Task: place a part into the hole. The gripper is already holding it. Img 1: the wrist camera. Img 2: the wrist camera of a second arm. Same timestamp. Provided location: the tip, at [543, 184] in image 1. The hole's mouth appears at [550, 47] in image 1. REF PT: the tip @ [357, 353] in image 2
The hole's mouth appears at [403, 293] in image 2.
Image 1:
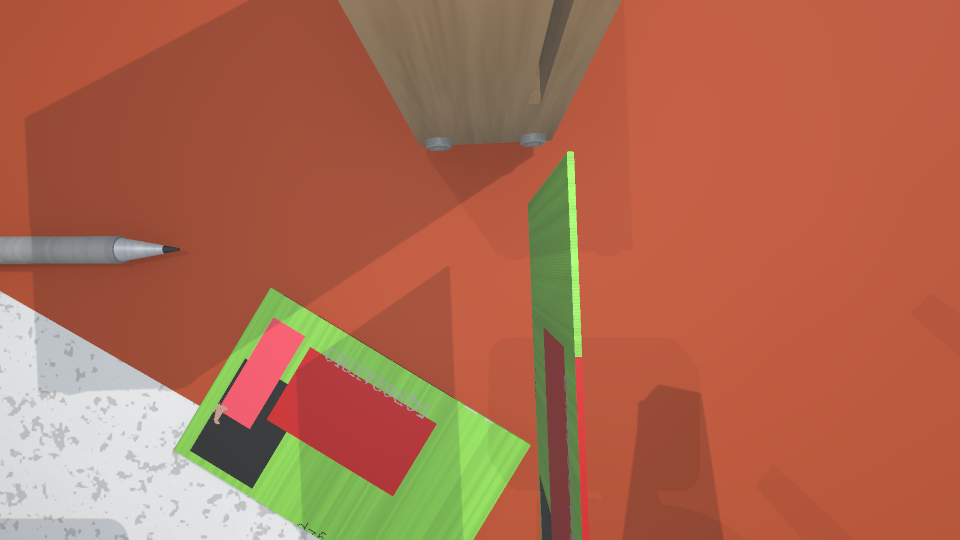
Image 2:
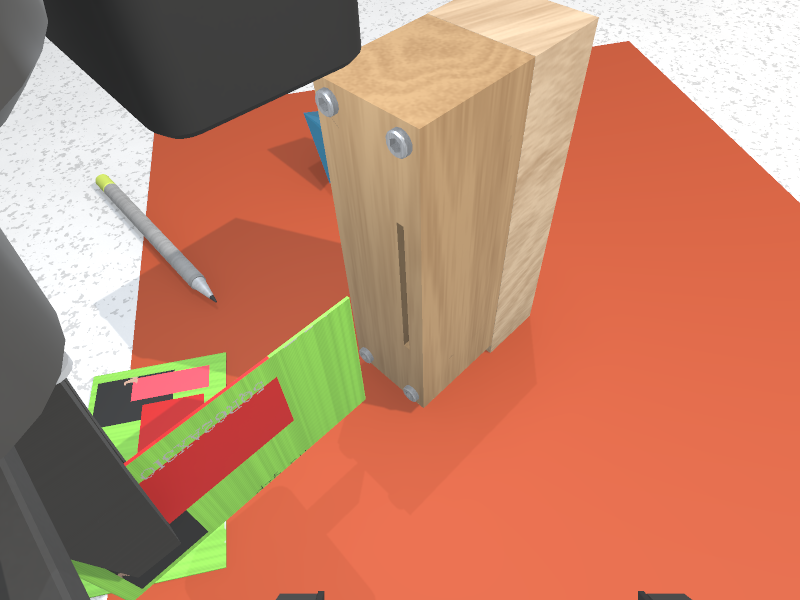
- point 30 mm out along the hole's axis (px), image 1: [558, 242]
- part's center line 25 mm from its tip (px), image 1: [549, 326]
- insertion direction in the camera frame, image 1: [-0.04, -1.00, -0.01]
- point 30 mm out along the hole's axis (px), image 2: [326, 355]
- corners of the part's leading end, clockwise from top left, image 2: [348, 299], [350, 300], [365, 396], [363, 395]
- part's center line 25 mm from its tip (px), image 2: [291, 408]
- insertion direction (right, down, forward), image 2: [0.71, -0.56, 0.42]
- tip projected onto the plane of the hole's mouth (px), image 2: [403, 316]
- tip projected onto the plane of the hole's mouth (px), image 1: [539, 75]
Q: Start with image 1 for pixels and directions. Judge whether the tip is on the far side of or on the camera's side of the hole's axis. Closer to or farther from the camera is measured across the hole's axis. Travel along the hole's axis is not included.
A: far side
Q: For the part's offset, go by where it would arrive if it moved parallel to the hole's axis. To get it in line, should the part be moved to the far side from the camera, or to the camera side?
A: To the camera side, 11 mm.
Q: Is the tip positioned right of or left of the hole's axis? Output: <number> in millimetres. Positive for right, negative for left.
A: -2
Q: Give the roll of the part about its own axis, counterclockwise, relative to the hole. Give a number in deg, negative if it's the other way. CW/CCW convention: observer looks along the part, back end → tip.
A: -1
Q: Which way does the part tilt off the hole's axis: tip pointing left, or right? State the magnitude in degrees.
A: 0°
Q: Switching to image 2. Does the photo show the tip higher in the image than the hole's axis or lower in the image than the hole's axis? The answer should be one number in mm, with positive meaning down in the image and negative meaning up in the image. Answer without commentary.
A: 5
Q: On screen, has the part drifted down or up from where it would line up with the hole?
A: Down
